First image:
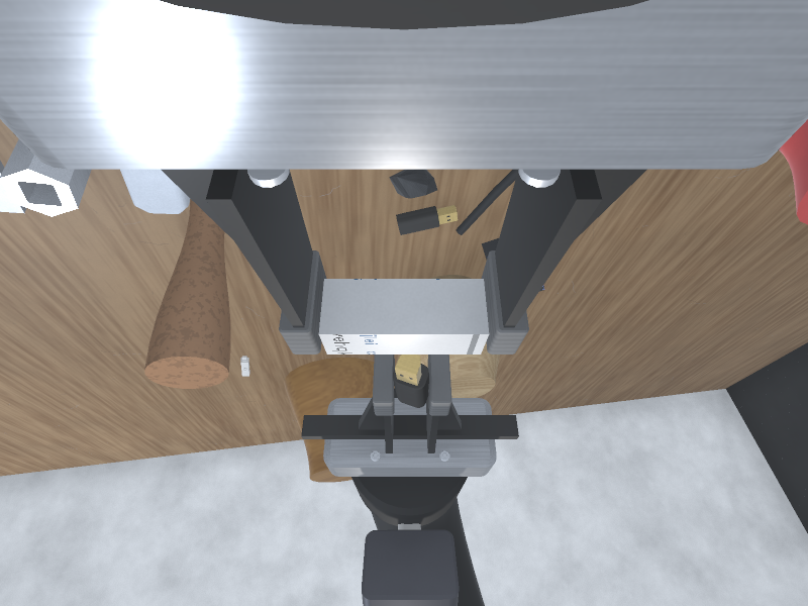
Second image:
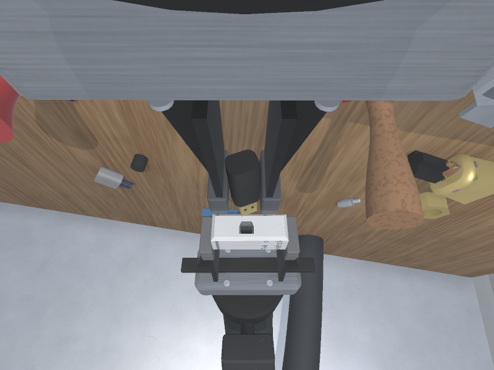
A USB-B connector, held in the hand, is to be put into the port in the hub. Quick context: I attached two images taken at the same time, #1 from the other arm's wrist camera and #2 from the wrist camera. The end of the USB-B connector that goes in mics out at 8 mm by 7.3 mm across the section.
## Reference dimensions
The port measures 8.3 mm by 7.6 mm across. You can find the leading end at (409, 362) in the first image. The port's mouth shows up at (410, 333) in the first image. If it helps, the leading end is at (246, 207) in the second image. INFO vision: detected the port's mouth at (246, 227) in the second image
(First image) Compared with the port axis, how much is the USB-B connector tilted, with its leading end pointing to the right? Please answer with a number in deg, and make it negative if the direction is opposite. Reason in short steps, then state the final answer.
Leading end at (409, 362)
30 mm back along its center line: (412, 388)
If it were straight, that would be at (408, 387)
The difference has a component of 4.2 px to the right
At about 2.47 px/mm, that's 4.2 / 2.47 = 1.7 mm
Its tail end leans asin(1.7 / 30) = 3° that way, so its leading end points to the left
So: -3
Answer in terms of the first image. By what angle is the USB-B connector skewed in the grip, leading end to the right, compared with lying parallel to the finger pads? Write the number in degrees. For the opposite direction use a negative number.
-3
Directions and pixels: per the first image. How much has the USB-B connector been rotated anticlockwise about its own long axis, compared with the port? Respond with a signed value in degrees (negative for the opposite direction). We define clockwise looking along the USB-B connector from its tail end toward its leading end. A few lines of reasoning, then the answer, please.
Across its leading end, its midline runs from (398, 358) to (420, 365)
Matched to the port, that would run from (397, 362) to (420, 361)
So it's rolled about 20° anticlockwise
So: 20
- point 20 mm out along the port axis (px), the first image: (409, 357)
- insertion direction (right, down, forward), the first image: [0.00, -0.47, -0.88]
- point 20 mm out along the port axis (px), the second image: (246, 211)
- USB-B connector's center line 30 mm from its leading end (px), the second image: (243, 173)
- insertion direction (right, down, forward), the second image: [-0.01, 0.54, 0.84]
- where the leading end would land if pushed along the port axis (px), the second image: (246, 227)
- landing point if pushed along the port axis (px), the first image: (410, 333)
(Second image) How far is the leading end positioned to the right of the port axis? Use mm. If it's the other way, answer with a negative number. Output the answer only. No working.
0.0
